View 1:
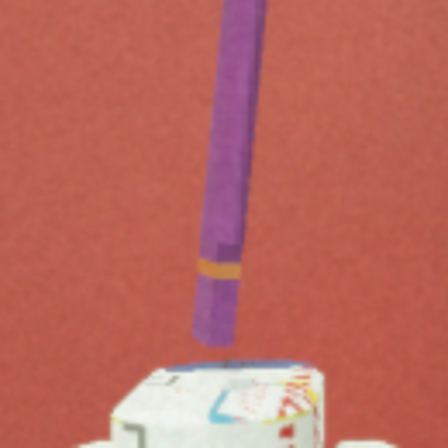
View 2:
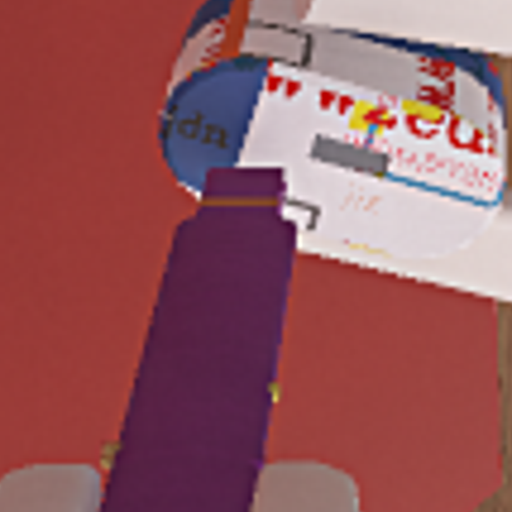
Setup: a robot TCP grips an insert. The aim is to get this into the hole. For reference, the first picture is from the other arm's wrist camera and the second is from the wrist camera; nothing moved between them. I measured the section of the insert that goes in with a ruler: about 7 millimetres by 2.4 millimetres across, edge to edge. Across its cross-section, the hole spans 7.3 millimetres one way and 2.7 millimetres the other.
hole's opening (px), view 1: (240, 384)
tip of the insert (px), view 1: (211, 341)
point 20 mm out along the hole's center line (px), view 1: (238, 154)
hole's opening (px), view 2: (350, 156)
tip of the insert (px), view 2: (247, 178)
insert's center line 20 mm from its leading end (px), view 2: (223, 293)
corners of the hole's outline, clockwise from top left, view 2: (316, 133), (392, 155), (383, 179), (307, 157)
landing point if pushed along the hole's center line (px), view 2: (251, 161)
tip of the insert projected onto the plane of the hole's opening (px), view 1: (212, 372)
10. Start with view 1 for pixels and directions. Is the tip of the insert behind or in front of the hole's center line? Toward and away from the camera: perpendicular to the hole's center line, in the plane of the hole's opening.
behind
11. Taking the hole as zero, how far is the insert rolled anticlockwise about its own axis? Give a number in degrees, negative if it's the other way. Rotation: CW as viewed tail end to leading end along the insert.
+18.7
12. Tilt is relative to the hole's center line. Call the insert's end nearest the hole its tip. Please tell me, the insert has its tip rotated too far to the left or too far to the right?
Too far to the left.
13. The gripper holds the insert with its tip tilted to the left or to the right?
The tip is tilted to the left.
